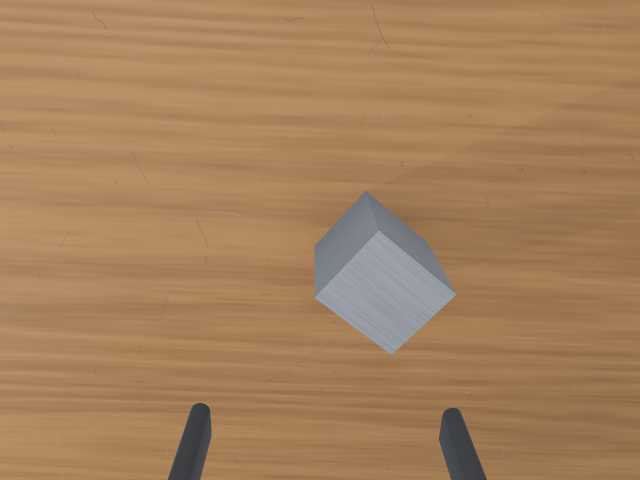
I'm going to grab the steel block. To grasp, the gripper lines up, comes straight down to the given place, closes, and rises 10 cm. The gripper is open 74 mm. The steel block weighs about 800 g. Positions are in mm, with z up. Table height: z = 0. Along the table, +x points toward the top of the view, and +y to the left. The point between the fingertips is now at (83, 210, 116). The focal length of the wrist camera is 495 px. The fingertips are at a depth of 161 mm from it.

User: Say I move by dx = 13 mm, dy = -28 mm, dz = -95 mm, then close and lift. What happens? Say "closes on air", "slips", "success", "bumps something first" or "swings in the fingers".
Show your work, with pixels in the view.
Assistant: Open fingertips: (303, 259) and (453, 263)
Their height above the table: 21 mm
Way in: clear.
The fingers overlap it by 36 mm from their tips.
Width at the pads: 60 mm
Once gripped, the pads press on it head-on.
Weight: about 800 g
Center of mass: (377, 267), 1 mm horizontally from the middle of where it's gripped
The pads can hold that.
Answer: success

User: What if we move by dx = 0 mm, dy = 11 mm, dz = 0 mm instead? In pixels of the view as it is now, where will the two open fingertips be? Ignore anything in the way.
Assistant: (178, 419) and (406, 423)

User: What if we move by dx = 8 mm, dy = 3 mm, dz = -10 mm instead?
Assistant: (207, 379) and (426, 384)

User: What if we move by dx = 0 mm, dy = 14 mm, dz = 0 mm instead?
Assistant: (167, 419) and (396, 423)

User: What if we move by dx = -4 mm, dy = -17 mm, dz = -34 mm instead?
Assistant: (273, 364) and (462, 368)

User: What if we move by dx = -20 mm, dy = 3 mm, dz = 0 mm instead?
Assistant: (208, 465) and (426, 469)
